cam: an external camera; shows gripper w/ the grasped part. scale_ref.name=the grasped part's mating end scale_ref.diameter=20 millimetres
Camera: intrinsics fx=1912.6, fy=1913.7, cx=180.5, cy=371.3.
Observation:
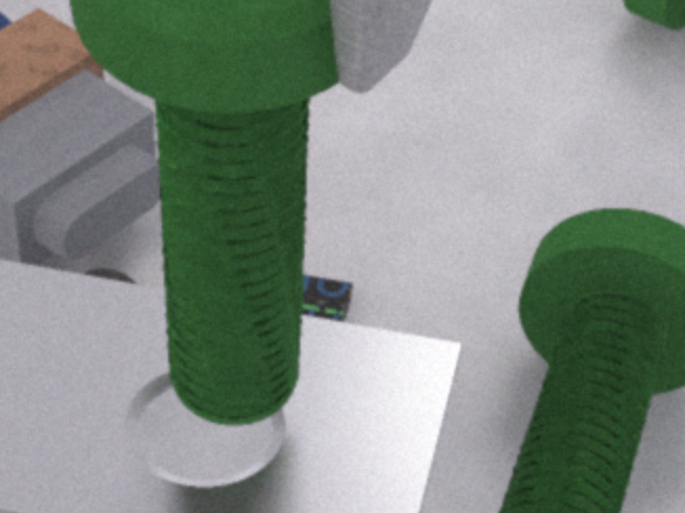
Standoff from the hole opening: 8.1 mm
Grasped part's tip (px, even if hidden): [234, 374]
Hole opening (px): [204, 424]
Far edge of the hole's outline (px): [204, 374]
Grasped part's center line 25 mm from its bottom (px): [233, 275]
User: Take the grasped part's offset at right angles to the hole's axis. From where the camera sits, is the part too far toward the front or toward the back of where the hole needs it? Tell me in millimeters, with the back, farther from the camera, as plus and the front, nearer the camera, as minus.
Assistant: +2.8 mm
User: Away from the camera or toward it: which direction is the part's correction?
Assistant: Toward the camera.
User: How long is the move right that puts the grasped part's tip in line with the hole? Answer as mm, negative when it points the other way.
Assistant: -4.6
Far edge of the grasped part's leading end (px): [233, 325]
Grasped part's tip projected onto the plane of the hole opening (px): [234, 410]
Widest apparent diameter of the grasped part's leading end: 119 px
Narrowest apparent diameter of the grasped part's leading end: 98 px
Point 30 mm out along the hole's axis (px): [202, 284]
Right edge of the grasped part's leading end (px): [293, 373]
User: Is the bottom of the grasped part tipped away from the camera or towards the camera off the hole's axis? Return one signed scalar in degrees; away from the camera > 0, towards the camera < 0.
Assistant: 9
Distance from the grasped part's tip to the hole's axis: 5.4 mm
